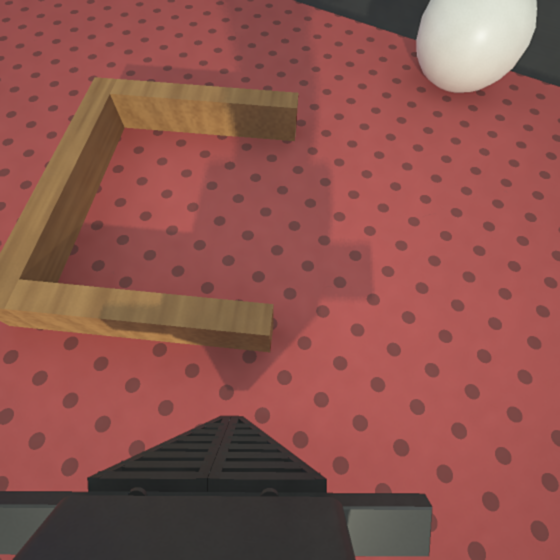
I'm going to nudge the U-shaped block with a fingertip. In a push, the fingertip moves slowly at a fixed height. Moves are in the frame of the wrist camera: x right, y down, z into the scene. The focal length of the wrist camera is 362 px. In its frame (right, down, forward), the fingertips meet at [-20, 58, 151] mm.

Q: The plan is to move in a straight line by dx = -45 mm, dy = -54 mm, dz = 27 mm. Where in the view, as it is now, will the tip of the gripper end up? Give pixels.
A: [146, 290]

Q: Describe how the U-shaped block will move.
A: It slides along with almost no turn.
